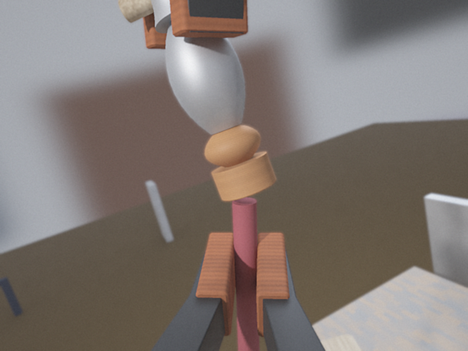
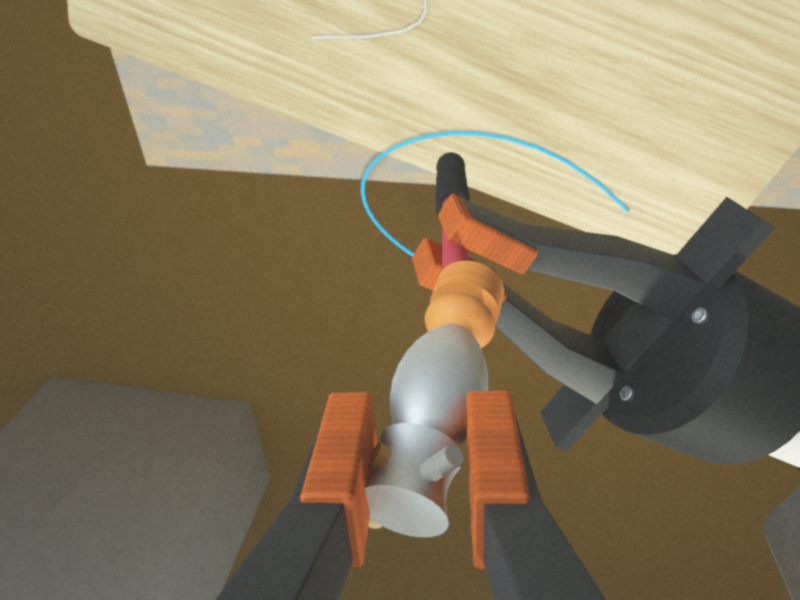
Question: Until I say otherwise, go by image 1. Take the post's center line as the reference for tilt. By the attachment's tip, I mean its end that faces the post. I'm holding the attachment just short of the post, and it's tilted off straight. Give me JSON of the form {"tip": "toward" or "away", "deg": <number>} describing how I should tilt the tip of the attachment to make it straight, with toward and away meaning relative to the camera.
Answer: {"tip": "away", "deg": 5}
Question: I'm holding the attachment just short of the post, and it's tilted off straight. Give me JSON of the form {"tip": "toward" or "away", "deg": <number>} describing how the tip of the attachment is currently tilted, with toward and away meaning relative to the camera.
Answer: {"tip": "toward", "deg": 5}
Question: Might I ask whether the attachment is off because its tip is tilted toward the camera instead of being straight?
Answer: Yes
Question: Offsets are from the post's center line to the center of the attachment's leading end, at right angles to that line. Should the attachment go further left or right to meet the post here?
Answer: left
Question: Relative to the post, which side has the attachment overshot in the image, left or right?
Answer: Right
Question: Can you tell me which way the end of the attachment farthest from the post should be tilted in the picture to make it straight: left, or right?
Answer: Right
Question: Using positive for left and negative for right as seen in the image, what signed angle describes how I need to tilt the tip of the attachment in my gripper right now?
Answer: 19°
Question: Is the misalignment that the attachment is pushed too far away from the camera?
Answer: No
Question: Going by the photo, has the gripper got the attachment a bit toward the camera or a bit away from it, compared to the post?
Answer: A bit toward the camera, 2.9 mm.
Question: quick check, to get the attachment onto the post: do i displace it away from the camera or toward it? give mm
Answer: away from the camera, 2.9 mm
